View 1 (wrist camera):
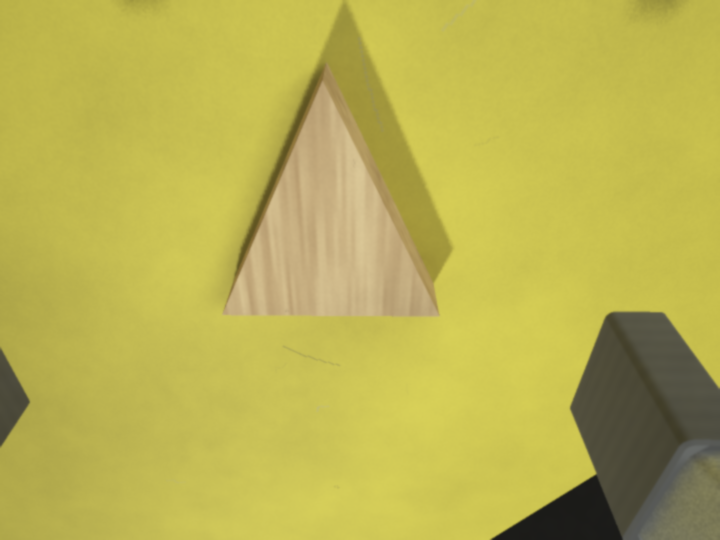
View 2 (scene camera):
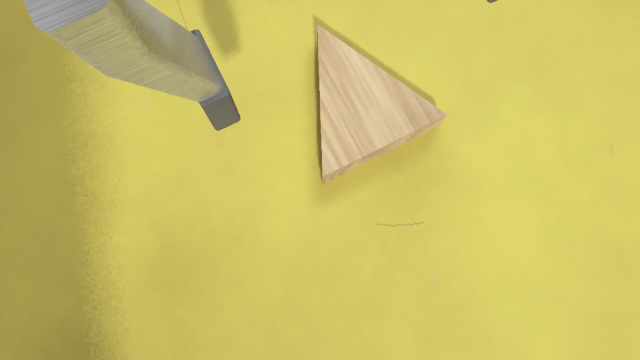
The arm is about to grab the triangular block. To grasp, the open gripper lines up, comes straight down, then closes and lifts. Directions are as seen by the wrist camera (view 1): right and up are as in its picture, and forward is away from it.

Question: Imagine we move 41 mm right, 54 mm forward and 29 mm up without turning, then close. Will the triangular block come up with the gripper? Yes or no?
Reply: No

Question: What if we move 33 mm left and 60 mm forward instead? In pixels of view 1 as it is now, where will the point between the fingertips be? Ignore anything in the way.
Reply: (209, 324)

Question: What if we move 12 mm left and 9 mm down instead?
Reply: (230, 409)
